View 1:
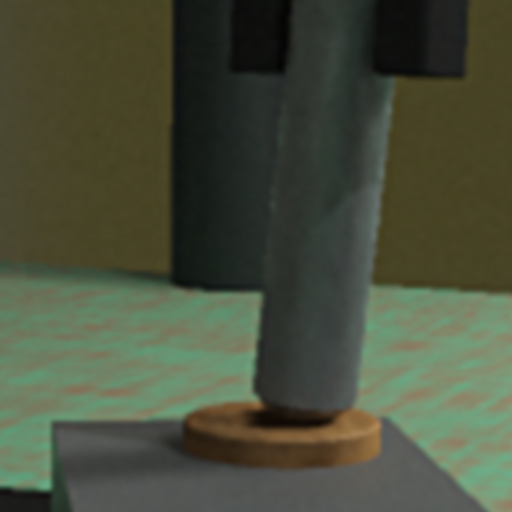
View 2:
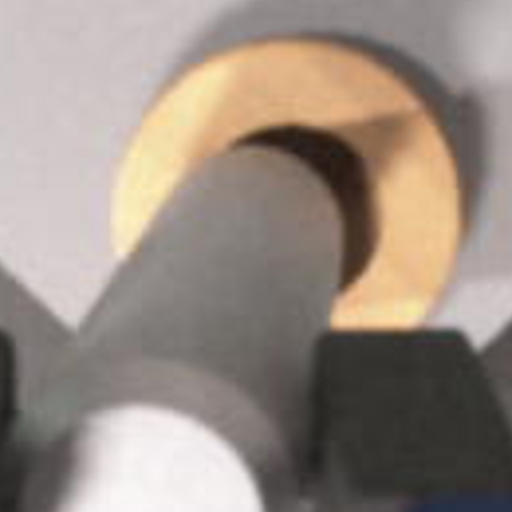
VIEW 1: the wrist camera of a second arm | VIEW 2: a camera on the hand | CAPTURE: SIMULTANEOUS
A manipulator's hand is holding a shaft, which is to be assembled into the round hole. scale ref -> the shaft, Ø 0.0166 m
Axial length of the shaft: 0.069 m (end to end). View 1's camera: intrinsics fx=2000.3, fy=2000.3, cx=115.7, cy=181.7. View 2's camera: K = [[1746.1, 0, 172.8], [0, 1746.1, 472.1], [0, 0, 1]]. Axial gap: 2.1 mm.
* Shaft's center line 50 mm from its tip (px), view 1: (337, 93)
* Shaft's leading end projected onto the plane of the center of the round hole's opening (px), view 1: (302, 420)
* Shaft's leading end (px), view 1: (302, 407)
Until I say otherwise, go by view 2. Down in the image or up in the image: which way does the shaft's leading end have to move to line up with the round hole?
Up
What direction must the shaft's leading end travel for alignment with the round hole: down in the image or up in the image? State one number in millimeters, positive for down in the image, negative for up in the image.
-1.0
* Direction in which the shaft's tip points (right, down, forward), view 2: [0.12, -0.34, 0.93]
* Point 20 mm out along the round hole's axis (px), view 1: (282, 293)
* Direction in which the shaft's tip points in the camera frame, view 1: [-0.09, 0.98, 0.16]
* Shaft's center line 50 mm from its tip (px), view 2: (184, 408)
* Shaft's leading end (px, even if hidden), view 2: (250, 236)
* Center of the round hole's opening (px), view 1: (281, 418)
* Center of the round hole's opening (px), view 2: (288, 219)
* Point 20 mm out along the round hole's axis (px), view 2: (302, 272)
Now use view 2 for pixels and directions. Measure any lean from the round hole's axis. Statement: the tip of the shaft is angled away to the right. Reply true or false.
true
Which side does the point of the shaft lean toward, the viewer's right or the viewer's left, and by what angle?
The viewer's right, 7°
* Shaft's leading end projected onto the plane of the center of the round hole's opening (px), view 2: (249, 231)
